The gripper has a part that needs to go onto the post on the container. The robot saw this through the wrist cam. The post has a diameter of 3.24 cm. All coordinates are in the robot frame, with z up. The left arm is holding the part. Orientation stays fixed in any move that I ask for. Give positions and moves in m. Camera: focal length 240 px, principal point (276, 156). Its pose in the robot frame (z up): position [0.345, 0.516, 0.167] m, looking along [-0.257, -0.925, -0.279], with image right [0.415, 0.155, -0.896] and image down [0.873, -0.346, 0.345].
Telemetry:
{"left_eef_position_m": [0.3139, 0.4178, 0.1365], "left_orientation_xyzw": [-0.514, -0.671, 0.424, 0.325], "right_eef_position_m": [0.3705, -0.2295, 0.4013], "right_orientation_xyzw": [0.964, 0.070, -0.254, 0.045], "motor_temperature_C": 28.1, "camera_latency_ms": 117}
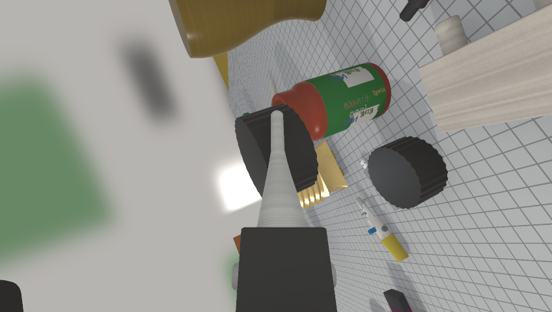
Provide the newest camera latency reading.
117 ms
